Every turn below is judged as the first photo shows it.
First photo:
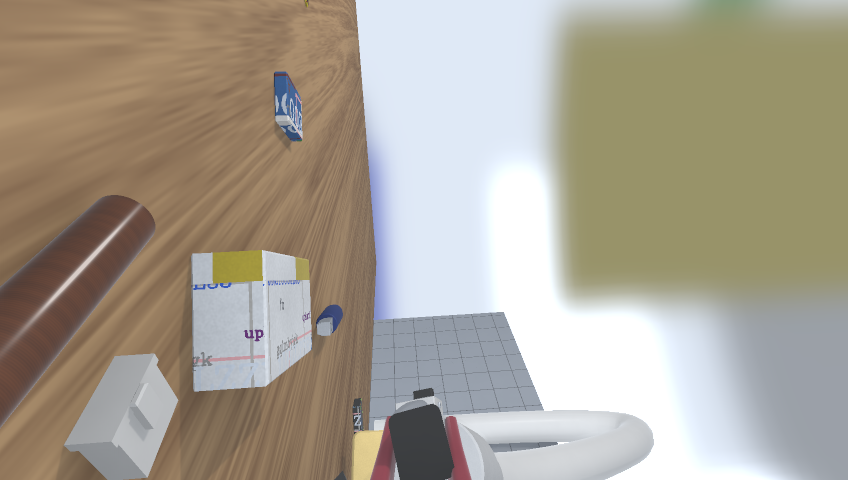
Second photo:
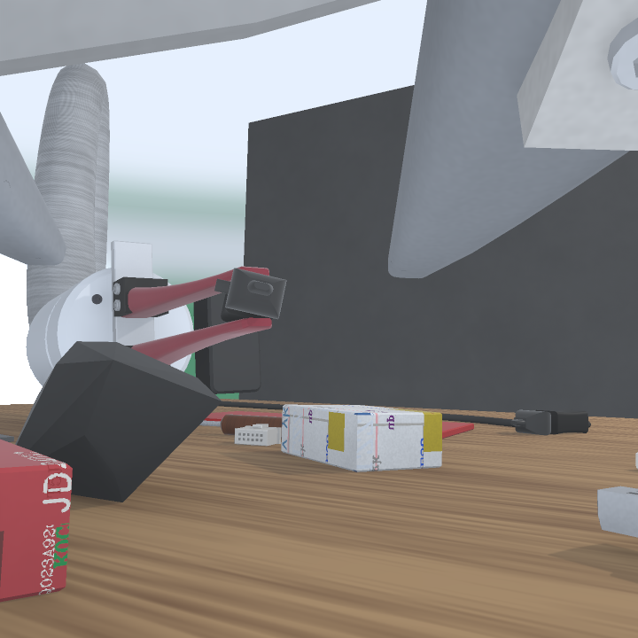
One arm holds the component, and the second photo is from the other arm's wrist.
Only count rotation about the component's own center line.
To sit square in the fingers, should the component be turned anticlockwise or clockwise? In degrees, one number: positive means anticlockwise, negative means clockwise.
-14
